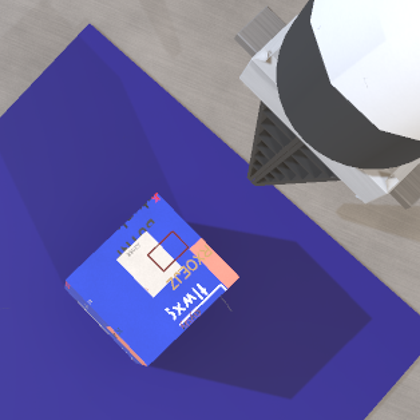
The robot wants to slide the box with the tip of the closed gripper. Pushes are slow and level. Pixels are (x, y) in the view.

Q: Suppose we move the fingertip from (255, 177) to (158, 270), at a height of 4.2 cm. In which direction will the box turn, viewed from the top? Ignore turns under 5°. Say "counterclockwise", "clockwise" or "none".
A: none
